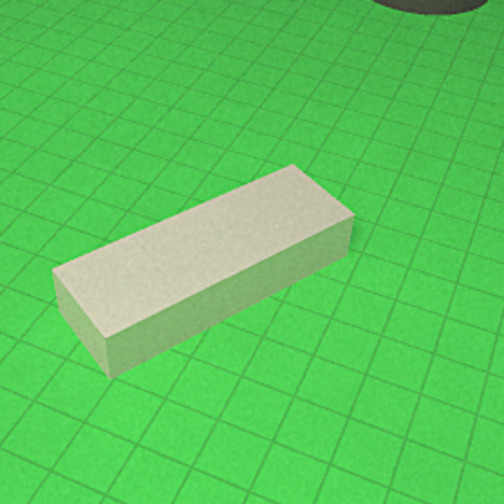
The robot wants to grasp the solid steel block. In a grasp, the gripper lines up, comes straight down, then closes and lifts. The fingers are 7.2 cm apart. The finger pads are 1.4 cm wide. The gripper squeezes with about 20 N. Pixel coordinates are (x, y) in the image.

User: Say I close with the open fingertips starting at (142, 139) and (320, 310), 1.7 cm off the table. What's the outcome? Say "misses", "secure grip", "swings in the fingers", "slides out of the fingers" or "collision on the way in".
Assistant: misses
